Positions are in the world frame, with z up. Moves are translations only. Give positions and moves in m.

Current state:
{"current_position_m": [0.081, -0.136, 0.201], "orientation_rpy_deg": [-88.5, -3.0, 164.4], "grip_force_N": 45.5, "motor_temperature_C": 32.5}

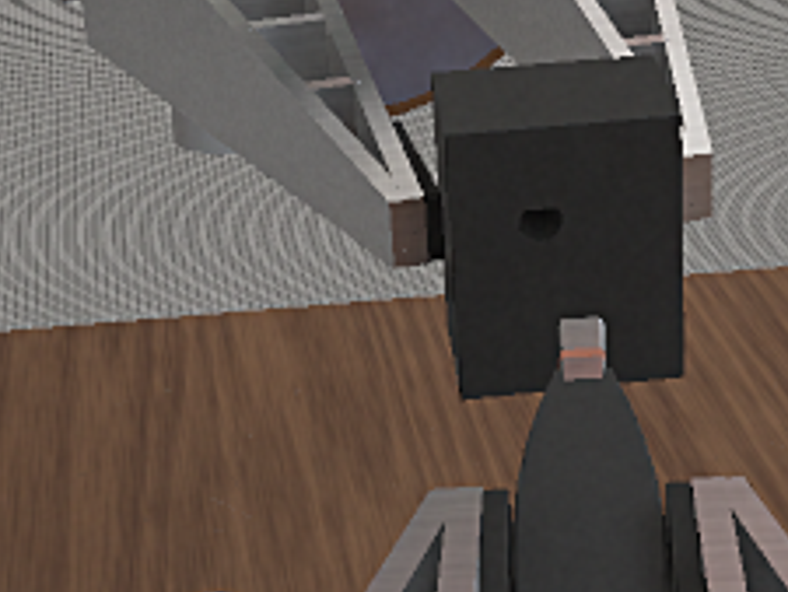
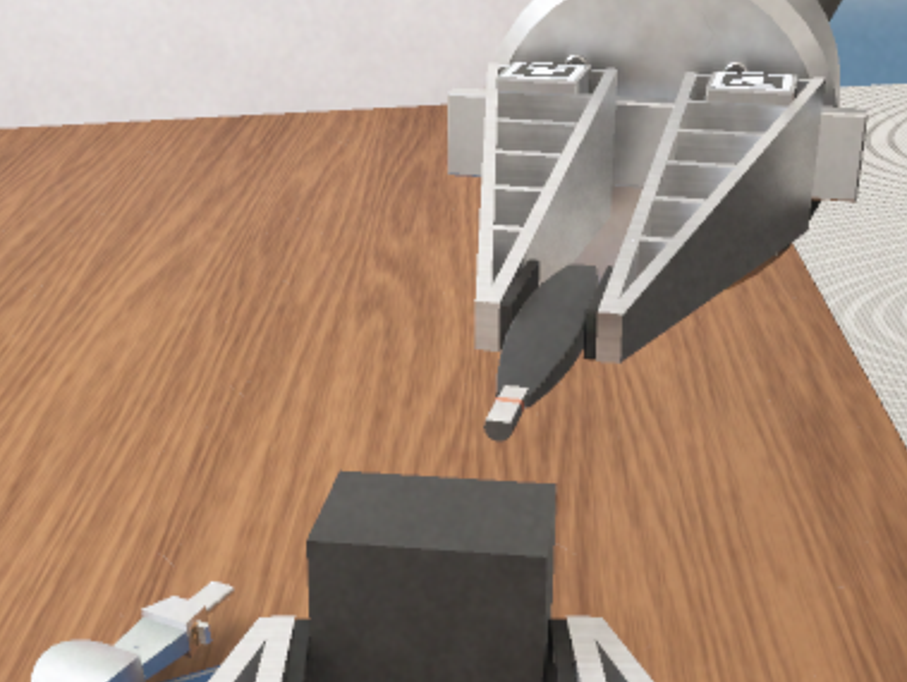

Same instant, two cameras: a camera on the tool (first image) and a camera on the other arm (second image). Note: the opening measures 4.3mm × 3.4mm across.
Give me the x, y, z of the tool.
[0.081, -0.136, 0.201]
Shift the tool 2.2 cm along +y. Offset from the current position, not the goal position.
[0.000, 0.022, 0.000]
